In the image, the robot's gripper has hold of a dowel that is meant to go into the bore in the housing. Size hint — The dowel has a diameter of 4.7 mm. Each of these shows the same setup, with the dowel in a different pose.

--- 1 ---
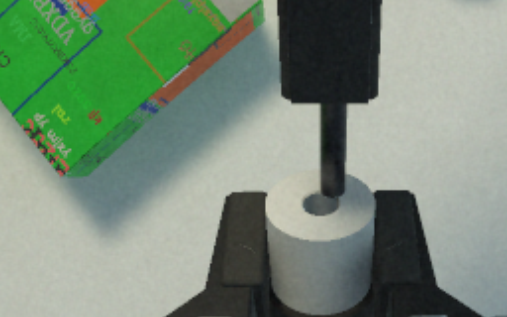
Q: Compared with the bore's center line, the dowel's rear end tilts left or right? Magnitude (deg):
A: 0°
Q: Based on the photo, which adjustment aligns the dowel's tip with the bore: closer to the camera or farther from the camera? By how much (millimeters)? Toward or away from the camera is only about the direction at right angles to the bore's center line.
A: closer, 2.8 mm
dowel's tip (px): (332, 192)
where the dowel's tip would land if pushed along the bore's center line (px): (332, 193)
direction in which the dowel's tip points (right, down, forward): [0.00, 0.78, 0.62]

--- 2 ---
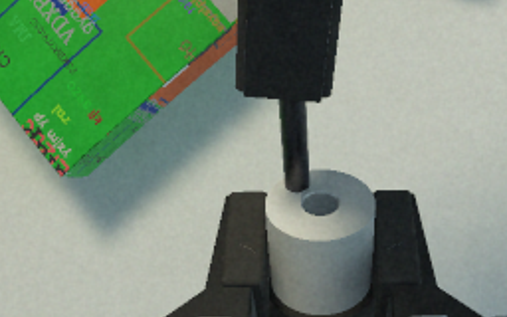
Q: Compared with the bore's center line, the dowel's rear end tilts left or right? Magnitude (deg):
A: left, 1°
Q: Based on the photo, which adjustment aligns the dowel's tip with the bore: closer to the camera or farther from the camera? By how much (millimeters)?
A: closer, 3.7 mm
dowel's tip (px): (297, 186)
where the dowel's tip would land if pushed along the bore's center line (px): (297, 190)
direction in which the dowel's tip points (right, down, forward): [0.03, 0.77, 0.63]

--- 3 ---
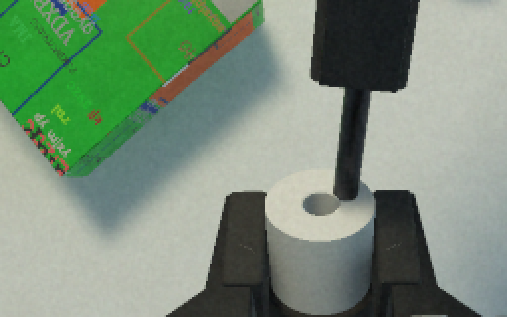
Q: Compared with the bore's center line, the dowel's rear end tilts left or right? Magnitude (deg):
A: right, 5°
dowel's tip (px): (345, 196)
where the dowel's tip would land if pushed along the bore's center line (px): (344, 203)
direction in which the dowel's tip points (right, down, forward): [-0.08, 0.85, 0.53]

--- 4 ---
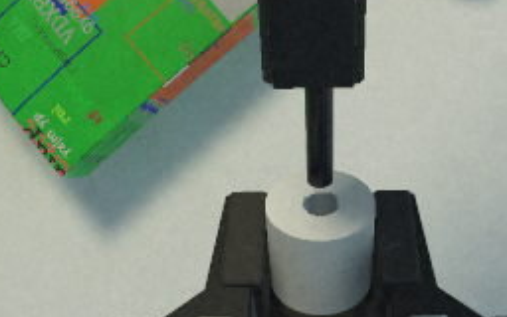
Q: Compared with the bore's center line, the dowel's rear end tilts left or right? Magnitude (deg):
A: 0°
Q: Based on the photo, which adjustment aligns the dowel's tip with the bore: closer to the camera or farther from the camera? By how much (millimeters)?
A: 0.0 mm
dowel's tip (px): (320, 182)
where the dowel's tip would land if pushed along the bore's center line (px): (320, 202)
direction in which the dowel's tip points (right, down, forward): [0.01, 0.78, 0.63]

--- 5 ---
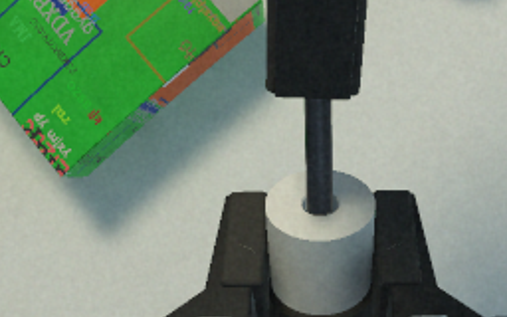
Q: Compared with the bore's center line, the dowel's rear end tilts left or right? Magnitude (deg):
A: 0°
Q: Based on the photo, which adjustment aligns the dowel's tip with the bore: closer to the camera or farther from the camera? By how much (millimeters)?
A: farther, 3.7 mm
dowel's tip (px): (319, 213)
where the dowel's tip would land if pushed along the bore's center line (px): (319, 216)
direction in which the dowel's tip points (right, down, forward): [0.01, 0.96, 0.29]

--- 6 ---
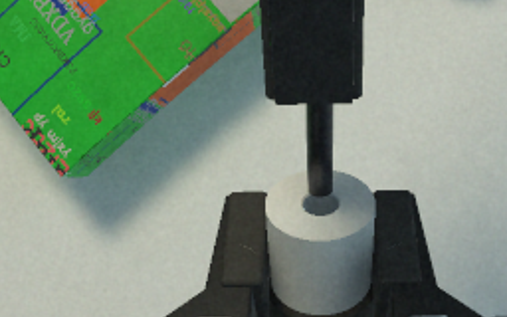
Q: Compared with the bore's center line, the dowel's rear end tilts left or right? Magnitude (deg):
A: 0°
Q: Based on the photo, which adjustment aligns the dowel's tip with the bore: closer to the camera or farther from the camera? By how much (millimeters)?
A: closer, 3.1 mm
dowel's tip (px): (320, 191)
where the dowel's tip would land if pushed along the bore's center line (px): (320, 192)
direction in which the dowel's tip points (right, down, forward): [0.01, 0.78, 0.63]

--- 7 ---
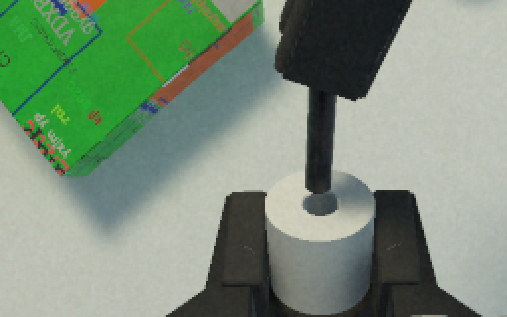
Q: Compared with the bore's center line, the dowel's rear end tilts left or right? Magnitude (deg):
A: right, 3°
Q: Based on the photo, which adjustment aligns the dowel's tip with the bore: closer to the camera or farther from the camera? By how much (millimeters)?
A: closer, 0.4 mm
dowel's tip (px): (317, 189)
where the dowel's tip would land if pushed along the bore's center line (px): (317, 201)
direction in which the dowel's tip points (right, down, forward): [-0.04, 0.83, 0.56]
